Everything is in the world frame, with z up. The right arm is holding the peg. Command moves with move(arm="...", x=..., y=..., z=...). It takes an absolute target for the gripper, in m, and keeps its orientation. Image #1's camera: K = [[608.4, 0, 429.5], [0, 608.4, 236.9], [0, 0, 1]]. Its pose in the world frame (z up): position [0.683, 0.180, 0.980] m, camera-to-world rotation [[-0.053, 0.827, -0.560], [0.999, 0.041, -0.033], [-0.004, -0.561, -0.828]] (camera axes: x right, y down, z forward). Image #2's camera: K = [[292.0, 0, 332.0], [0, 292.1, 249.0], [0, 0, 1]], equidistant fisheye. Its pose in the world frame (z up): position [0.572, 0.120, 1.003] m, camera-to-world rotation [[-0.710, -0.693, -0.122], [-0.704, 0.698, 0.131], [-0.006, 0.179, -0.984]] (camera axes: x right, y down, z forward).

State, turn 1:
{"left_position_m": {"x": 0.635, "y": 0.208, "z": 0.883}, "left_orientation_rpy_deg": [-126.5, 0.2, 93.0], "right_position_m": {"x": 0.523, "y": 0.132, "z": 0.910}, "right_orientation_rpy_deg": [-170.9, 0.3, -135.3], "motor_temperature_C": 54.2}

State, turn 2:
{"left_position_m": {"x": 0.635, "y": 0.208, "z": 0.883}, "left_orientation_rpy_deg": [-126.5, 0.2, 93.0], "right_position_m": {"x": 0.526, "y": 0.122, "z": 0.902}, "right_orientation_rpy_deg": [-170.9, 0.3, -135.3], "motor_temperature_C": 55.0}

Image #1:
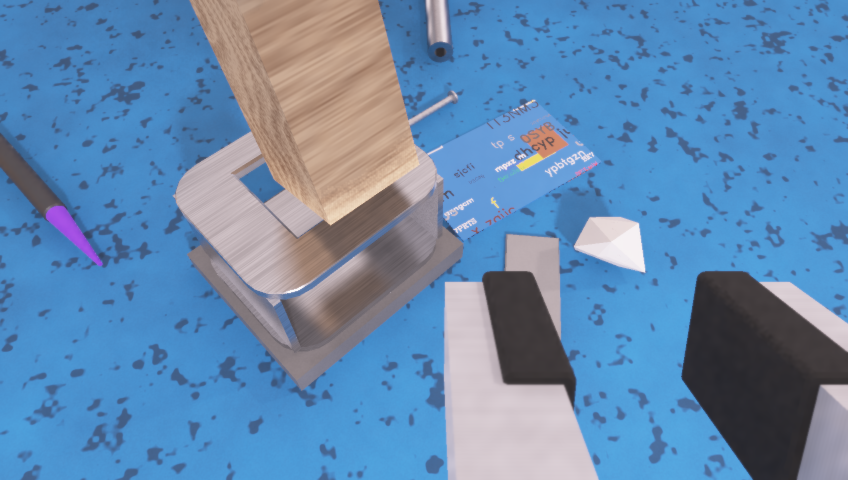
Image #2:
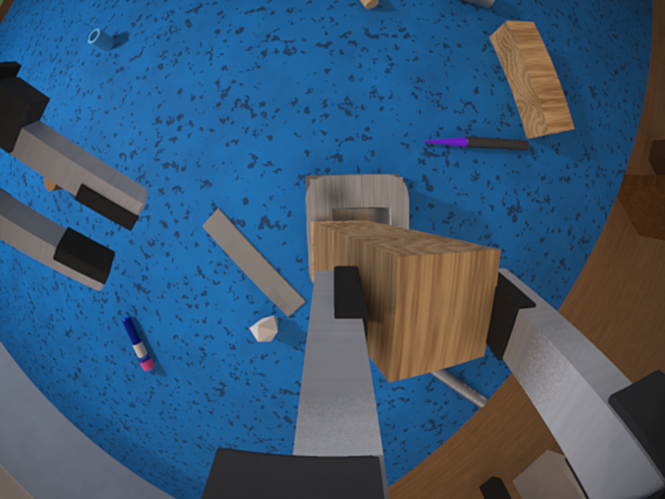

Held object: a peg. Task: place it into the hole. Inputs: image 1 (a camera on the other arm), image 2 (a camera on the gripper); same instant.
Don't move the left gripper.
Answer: move(arm="left", x=0.635, y=0.208, z=0.883)
